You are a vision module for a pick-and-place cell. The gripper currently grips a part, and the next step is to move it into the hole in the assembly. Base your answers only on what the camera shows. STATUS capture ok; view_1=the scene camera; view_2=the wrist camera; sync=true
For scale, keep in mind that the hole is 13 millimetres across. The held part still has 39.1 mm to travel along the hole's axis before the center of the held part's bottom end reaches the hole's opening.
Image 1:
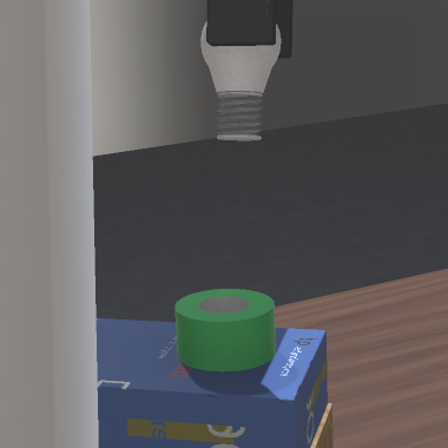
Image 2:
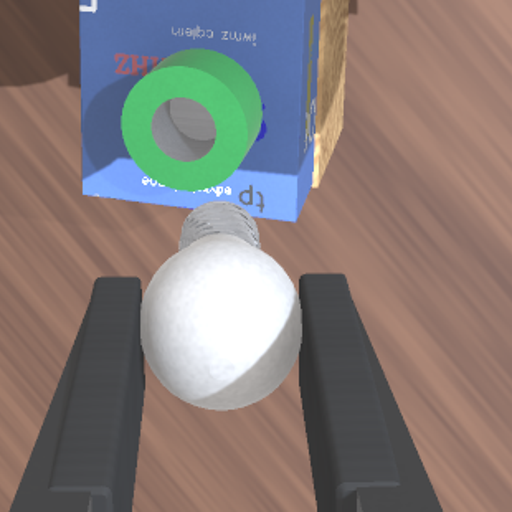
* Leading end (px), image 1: [239, 139]
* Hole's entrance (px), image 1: [224, 304]
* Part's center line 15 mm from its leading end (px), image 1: [240, 81]
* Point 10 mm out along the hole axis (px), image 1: [222, 266]
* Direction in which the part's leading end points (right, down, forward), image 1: [-0.02, 1.00, -0.01]
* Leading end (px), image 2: [219, 235]
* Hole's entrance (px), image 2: [183, 129]
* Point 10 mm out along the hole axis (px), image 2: [167, 148]
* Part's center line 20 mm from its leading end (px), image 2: [220, 302]
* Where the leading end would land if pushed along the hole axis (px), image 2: [271, 145]
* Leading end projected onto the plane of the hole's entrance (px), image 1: [244, 283]
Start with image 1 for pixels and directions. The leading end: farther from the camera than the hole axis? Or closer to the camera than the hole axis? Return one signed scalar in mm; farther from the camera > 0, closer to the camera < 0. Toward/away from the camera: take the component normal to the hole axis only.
16.5
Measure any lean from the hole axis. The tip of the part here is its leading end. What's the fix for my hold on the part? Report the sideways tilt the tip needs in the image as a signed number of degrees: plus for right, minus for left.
3°
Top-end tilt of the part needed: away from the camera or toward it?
The top end needs tilting 15° toward the camera.
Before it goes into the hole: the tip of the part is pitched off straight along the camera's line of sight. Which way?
Toward the lens
